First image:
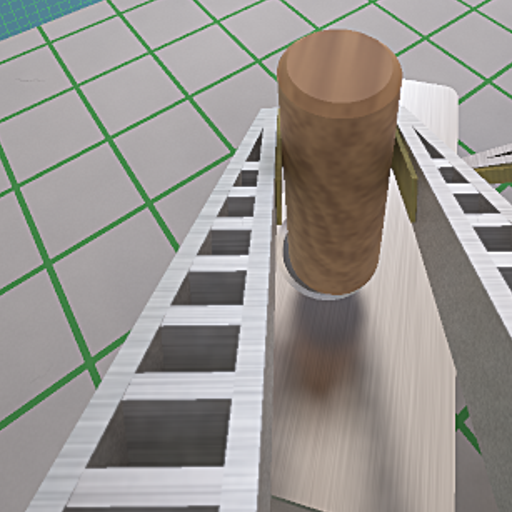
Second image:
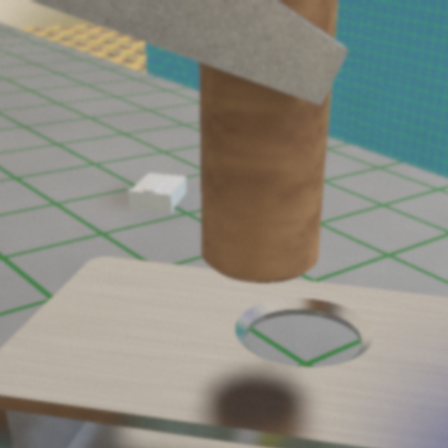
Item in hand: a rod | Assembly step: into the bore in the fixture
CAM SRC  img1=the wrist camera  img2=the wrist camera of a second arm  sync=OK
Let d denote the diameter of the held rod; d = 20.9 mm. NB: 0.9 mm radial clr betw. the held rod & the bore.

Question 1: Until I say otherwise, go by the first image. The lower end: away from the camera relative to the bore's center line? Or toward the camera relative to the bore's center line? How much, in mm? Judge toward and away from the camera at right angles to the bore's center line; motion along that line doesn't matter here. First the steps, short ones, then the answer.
The first image: lower end at [333, 252], bore at [325, 247]
The second image: lower end at [259, 262], bore at [304, 329]
Let g be the gap along the axis, d the offset away from the first image's camera, and s the offset to the right in the first image
s ≈ 2.1 mm
In the first image it looks -0.9 mm out along the axis: 0.48 g + 0.88 d - 0.01 s = -0.9
In the second image it looks 11.5 mm out along the axis: 0.87 g - 0.49 s = 11.5
Solving: g = 14.4 mm, d = -8.9 mm
So: toward, 8.9 mm

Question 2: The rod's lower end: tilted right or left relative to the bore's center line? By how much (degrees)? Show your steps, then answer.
Lower end at [333, 252]
50 mm back along its center line: [337, 107]
If it were straight, that would be at [344, 108]
The difference has a component of 6.2 px left
At about 5.67 px/mm, that's 6.2 / 5.67 = 1.1 mm
Its back end leans asin(1.1 / 50) = 1° that way, so its lower end points right
So: right, 1 deg

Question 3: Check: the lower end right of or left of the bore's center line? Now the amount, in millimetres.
right, 2.1 mm

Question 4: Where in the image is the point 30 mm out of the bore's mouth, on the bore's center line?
[329, 179]

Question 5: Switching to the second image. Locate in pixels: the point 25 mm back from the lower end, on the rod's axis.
[264, 120]

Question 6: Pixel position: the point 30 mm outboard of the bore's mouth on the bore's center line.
[314, 177]

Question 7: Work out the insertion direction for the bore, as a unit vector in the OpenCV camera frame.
[-0.06, 0.85, 0.53]

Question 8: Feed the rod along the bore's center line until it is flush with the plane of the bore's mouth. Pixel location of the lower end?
[258, 332]

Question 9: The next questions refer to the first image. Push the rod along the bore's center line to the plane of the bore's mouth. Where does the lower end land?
[331, 282]

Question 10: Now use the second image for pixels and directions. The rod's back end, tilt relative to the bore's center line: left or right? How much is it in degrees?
0 deg
